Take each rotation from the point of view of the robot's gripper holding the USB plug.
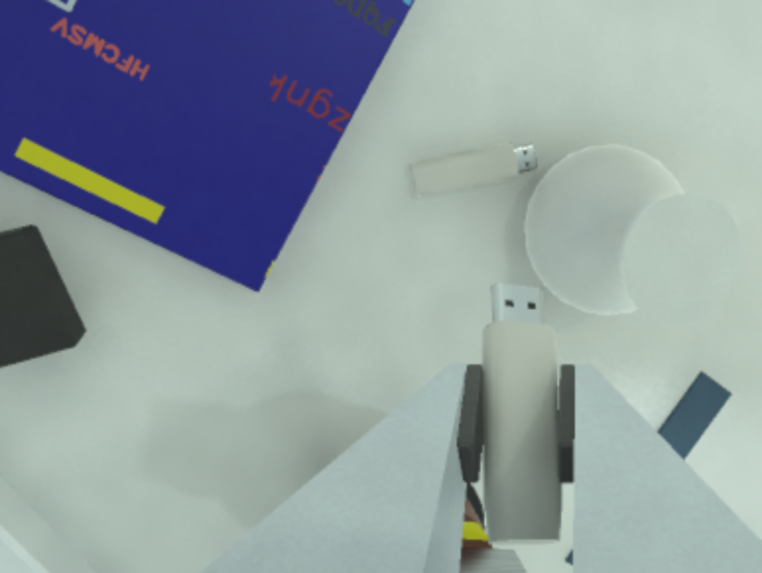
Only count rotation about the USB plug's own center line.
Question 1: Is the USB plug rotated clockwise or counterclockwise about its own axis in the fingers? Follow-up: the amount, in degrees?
Clockwise, 23°
